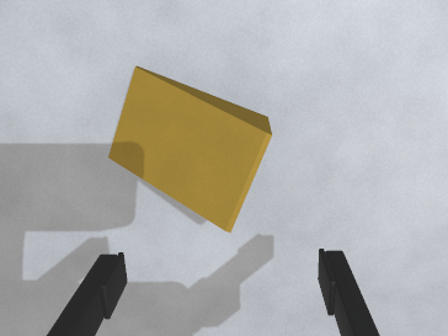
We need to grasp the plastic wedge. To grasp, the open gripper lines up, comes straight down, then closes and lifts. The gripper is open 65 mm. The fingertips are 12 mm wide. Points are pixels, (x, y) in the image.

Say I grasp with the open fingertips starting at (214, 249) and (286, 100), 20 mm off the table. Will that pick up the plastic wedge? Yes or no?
Yes
